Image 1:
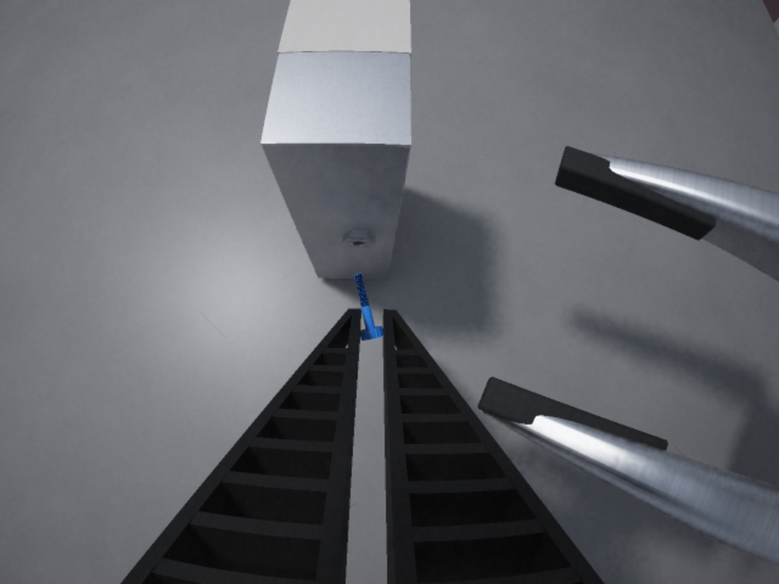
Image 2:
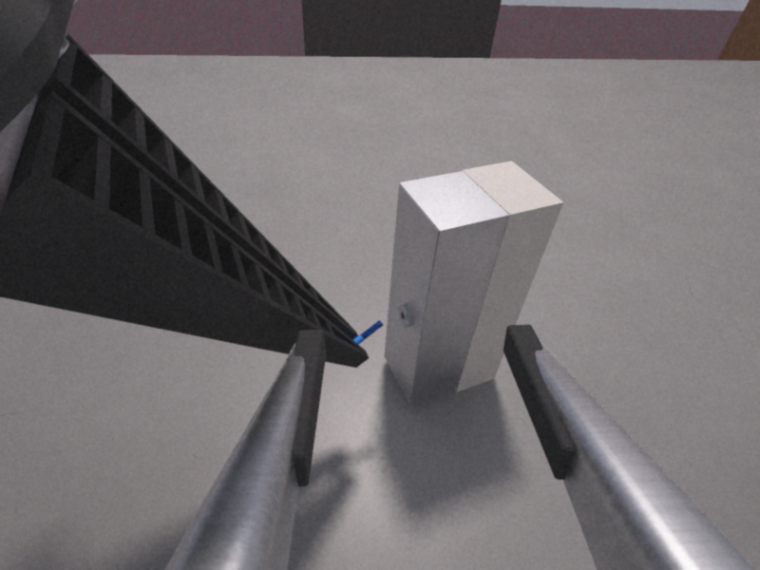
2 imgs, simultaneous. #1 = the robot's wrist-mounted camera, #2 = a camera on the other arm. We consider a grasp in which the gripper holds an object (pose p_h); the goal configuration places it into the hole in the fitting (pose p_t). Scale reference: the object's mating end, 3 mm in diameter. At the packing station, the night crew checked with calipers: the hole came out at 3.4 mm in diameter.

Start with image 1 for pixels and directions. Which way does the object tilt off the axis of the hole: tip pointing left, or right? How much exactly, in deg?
15° left
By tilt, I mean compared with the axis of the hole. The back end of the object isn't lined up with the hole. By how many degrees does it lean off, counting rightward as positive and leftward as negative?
+15°
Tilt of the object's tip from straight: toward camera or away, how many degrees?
Toward, 14°
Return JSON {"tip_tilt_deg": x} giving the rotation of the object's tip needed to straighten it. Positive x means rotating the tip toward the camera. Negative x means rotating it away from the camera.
{"tip_tilt_deg": -14}
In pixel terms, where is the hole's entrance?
[358, 243]
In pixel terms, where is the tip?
[357, 274]
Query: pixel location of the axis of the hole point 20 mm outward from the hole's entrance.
[356, 307]
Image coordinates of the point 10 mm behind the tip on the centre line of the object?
[365, 305]
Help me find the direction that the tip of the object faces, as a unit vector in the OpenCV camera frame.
[-0.23, -0.97, -0.03]
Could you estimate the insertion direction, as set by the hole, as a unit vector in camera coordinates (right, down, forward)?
[0.02, -0.97, 0.24]
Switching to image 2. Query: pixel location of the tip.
[381, 322]
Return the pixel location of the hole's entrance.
[402, 316]
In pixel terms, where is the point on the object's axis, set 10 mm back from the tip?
[362, 337]
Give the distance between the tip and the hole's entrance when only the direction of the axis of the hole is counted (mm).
9.7
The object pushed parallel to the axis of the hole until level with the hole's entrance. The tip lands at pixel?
[402, 316]
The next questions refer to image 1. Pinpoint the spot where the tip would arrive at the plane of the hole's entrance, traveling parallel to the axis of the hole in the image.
[358, 243]
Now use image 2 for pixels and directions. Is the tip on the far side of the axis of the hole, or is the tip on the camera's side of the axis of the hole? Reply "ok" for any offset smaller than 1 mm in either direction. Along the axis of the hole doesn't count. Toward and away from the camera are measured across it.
ok
